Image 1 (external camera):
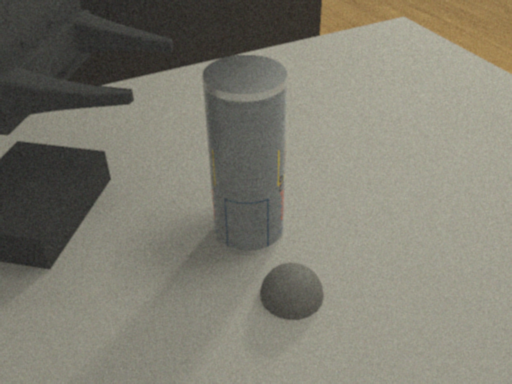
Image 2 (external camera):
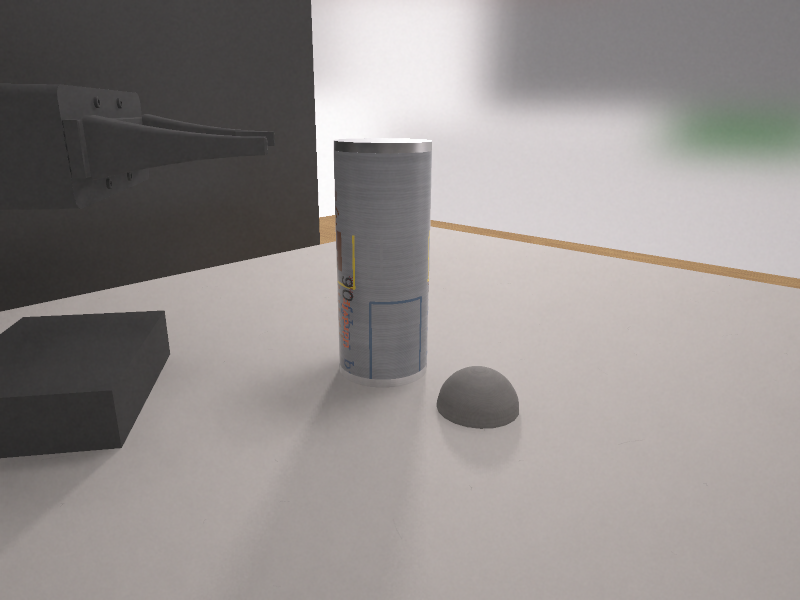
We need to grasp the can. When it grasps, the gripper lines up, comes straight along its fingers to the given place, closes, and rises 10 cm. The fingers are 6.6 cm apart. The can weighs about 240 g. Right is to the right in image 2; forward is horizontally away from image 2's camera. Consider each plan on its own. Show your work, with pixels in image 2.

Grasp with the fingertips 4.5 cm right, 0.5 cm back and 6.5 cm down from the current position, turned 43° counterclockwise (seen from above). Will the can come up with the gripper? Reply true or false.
Open fingertips: [316, 258] and [409, 278]
Their height above the table: 6.8 cm
Way in: clear.
The fingers overlap it by 0.4 cm from their tips.
They only catch its edge, so the first finger pushes it aside.
Answer: false

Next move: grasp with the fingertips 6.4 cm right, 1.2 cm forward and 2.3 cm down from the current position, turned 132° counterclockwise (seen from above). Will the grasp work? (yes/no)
Open fingertips: [353, 192] and [430, 181]
Their height above the table: 11.0 cm
Way in: clear.
The fingers overlap it by 2.0 cm from their tips.
Width at the pads: 5.0 cm
Once gripped, the pads press on it about 20° from head-on.
Weight: about 240 g
Center of mass: [383, 261]
The pads can hold that.
Answer: yes
